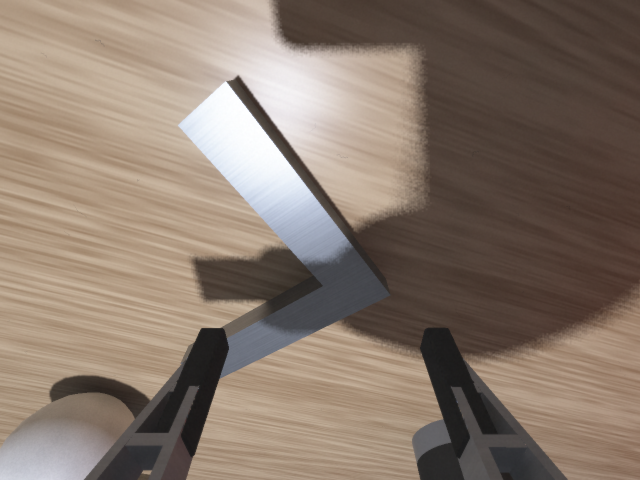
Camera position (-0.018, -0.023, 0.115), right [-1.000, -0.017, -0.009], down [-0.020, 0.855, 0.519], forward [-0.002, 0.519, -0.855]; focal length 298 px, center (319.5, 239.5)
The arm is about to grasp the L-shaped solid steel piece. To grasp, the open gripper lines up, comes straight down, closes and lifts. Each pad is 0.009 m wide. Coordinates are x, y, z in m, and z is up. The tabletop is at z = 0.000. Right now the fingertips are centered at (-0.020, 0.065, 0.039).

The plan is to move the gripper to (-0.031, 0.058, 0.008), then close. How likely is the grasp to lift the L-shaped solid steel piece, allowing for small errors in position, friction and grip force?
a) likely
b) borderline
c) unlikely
b

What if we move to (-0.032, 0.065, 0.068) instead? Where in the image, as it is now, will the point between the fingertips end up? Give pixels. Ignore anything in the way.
(365, 420)

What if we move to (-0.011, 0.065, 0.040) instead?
(298, 338)

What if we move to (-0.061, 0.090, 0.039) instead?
(419, 381)

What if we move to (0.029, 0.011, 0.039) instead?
(148, 199)

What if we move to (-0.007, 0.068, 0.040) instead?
(287, 344)

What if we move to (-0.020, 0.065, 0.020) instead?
(324, 301)
